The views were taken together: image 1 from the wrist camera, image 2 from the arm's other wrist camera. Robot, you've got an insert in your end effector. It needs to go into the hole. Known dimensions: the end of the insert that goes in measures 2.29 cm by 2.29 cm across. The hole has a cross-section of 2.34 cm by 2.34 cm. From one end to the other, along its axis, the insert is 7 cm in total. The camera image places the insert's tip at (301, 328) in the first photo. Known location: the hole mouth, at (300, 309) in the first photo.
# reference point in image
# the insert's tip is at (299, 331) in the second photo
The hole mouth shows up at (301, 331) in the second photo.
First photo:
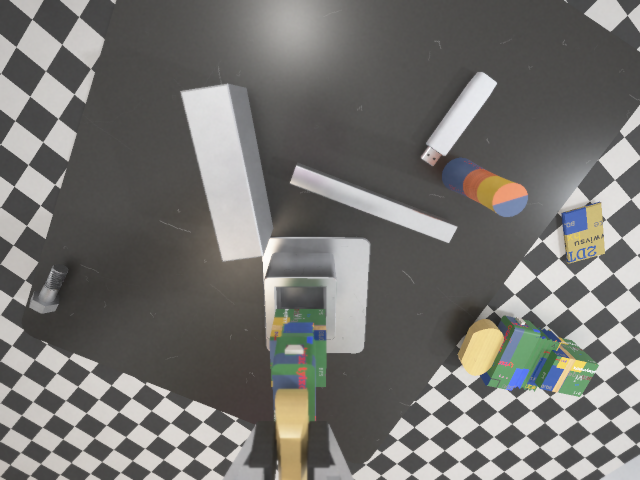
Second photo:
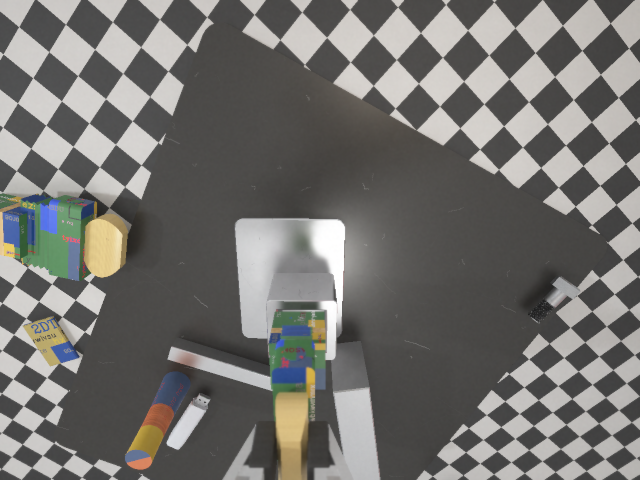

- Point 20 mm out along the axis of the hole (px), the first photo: (298, 333)
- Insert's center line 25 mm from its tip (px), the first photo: (298, 363)
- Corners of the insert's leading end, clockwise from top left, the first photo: (277, 308), (324, 308), (323, 348), (278, 348)
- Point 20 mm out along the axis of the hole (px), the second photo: (300, 356)
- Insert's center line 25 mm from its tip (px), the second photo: (297, 366)
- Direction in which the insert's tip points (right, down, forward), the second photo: [0.00, -0.33, 0.94]
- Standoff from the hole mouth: 8 mm
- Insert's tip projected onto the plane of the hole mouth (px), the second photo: (300, 321)
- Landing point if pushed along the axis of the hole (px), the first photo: (301, 319)

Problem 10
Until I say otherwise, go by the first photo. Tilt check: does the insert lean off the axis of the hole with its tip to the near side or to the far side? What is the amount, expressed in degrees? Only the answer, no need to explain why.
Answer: 0°

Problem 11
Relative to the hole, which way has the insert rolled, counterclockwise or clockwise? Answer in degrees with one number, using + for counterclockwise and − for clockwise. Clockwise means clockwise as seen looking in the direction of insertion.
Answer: 0

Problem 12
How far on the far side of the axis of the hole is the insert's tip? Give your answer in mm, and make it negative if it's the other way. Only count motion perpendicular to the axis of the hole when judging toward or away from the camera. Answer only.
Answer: 5

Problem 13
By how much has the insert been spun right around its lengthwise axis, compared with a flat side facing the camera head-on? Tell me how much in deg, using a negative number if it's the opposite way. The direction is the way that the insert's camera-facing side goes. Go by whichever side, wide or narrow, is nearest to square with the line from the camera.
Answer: -5

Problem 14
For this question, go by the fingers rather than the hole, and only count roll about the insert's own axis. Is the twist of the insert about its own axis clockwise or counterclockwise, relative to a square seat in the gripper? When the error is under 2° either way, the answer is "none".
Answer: none

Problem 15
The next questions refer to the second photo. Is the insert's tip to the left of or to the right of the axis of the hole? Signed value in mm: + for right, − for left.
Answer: -1

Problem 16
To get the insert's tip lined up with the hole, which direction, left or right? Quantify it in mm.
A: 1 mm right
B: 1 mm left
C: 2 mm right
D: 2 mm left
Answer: A
